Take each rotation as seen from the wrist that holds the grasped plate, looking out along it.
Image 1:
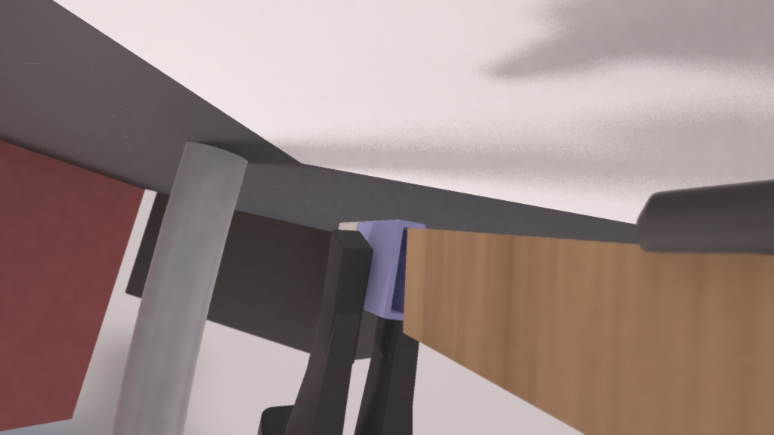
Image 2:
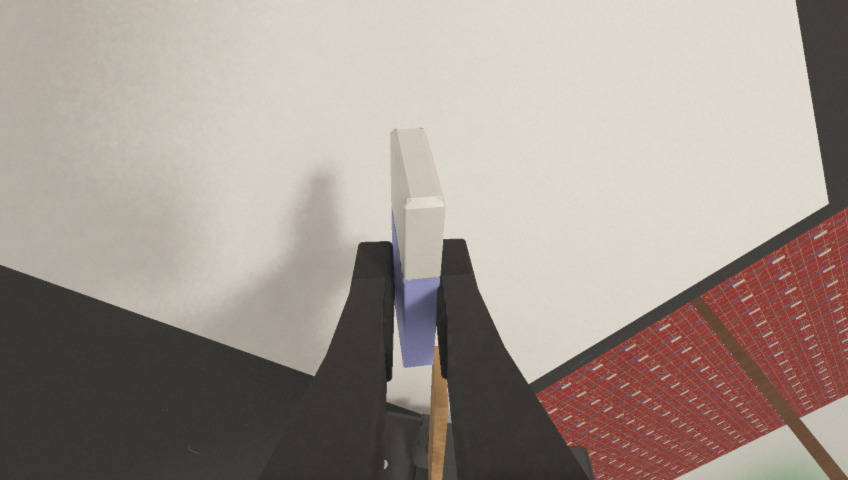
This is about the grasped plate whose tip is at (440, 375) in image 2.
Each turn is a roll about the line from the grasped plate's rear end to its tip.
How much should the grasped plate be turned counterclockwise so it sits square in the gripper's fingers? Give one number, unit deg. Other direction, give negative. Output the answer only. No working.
9
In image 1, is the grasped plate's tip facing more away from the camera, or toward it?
Away
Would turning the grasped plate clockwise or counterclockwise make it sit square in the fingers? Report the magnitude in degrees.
9° counterclockwise
